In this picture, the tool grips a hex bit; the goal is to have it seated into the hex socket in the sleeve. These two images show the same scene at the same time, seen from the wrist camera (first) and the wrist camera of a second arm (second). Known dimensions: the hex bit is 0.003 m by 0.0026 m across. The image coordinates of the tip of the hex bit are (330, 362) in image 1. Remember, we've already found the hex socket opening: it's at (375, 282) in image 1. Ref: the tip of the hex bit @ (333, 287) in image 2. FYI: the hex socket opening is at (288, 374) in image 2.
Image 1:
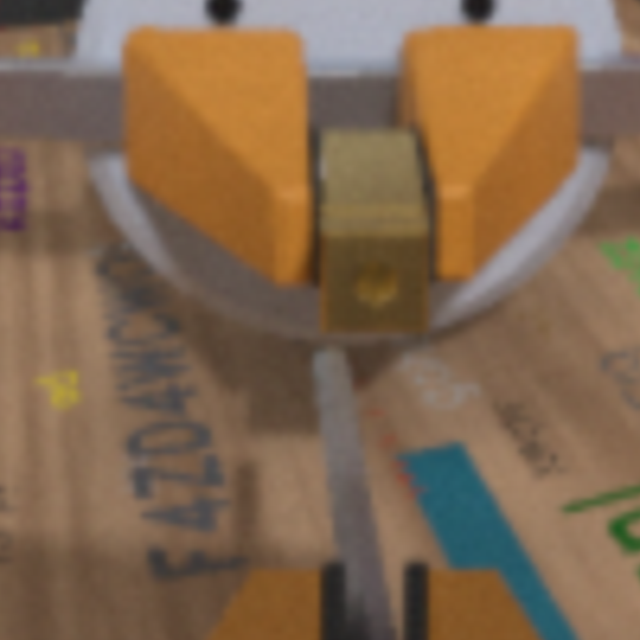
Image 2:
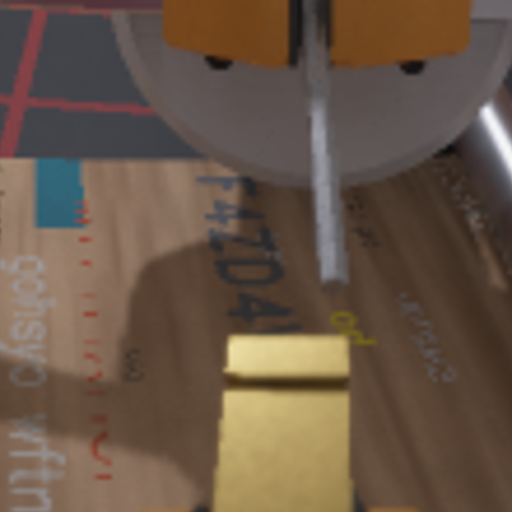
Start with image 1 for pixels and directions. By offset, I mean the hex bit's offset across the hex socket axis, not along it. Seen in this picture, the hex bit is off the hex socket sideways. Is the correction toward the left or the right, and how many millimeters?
Toward the right, 4.0 mm
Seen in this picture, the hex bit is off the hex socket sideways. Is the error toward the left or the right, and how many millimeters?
Toward the left, 4.0 mm
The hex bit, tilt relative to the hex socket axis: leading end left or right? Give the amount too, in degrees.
left, 3°
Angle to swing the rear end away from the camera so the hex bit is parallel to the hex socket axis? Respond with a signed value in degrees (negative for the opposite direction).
+4
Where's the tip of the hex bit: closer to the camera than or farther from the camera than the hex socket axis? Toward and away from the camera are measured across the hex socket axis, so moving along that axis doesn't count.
farther
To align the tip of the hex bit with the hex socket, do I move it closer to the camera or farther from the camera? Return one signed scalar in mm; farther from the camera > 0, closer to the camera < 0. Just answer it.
-1.9
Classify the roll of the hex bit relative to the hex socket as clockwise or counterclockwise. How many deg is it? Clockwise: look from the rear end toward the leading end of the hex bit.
Hard to tell from this view: somewhere between 0° and 48° counterclockwise. A closer look or another angle would help.
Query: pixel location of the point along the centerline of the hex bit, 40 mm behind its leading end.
(363, 583)
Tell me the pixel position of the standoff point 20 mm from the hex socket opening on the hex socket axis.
(381, 373)
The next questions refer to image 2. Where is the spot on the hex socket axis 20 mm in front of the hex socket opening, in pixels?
(293, 227)
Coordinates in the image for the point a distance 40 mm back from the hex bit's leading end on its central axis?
(314, 45)
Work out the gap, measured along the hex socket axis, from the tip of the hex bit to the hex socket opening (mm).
13.3 mm
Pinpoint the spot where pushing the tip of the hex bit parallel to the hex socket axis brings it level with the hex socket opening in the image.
(334, 389)
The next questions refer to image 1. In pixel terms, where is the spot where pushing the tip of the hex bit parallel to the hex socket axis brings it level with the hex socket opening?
(331, 303)
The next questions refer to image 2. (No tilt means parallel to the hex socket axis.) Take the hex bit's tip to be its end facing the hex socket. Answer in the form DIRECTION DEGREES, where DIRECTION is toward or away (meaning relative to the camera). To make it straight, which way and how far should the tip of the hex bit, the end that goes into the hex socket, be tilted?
toward 4
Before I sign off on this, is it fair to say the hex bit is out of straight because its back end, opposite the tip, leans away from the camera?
No
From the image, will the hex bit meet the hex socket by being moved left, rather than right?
Yes
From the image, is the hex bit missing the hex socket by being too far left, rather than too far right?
No
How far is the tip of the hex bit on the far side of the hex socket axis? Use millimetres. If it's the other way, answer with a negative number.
+2.0
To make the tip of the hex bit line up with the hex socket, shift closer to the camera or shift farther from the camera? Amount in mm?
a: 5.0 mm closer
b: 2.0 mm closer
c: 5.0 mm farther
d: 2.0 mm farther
b
